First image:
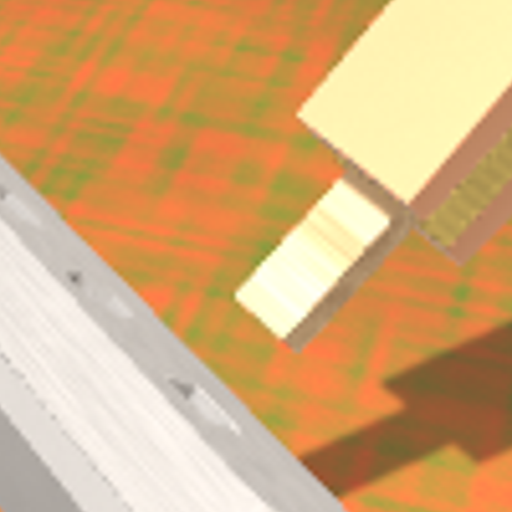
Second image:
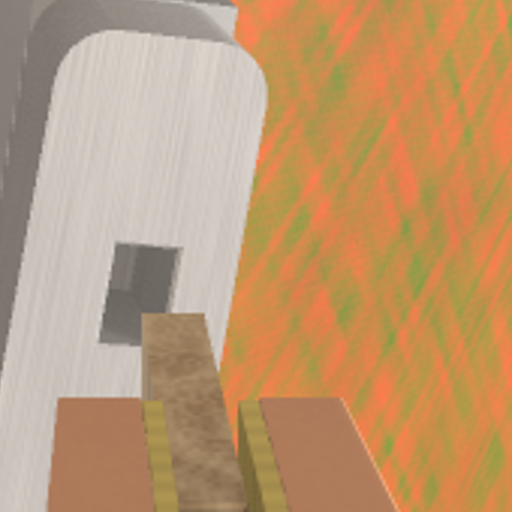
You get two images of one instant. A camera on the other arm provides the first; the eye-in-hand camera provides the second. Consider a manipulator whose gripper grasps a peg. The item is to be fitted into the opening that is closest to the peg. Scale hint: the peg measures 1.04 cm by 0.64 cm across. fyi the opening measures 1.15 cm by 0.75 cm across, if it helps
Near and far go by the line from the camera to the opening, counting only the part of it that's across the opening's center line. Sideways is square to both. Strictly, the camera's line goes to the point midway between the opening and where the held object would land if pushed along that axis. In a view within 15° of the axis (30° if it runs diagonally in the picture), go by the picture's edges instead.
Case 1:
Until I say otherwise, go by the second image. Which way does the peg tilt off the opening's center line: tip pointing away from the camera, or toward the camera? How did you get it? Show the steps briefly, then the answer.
Tip at (172,361)
20 mm back along its center line: (193,482)
If it were straight, that would be at (237,485)
The difference has a component of 23.4 px toward the camera
At about 10.3 px/mm, that's 23.4 / 10.3 = 2.3 mm
Its rear end leans asin(2.3 / 20) = 7° that way, so its tip points away from the camera
Answer: Away
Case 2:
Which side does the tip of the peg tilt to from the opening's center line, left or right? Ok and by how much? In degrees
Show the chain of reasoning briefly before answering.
Tip at (172,361)
20 mm back along its center line: (193,482)
If it were straight, that would be at (237,485)
The difference has a component of 37.6 px left
At about 11.39 px/mm, that's 37.6 / 11.39 = 3.3 mm
Its rear end leans asin(3.3 / 20) = 9° that way, so its tip points right
Answer: Right, 9°
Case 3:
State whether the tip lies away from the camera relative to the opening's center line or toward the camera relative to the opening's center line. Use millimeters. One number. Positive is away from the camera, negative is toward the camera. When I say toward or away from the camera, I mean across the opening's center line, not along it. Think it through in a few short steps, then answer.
The second image: tip at (172,361), opening at (138,297)
The first image: tip at (265,325), opening at (202,402)
Let g be the gap along the axis, d the offset away from the second image's camera, and s the offset to the right in the second image
s ≈ 0.1 mm
In the second image it looks 6.8 mm out along the axis: 0.52 g + 0.85 d = 6.8
In the first image it looks 14.1 mm out along the axis: 0.97 g + 0.01 d - 0.23 s = 14.1
Solving: g = 14.6 mm, d = -0.9 mm
Answer: -0.9
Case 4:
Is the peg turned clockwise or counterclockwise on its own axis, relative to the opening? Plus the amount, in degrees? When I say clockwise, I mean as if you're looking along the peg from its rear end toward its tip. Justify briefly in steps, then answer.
Across its tip, its midline runs from (141,361) to (203,361)
Matched to the opening, that would run from (142,355) to (203,366)
So it's rolled about 10° counterclockwise
Answer: Counterclockwise, 10°
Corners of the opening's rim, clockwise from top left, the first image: (164,373), (197,386), (241,432), (207,419)
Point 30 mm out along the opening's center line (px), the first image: (322,232)
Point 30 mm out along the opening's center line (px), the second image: (225,463)
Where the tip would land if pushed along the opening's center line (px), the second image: (135,290)
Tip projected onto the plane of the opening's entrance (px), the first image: (208,406)
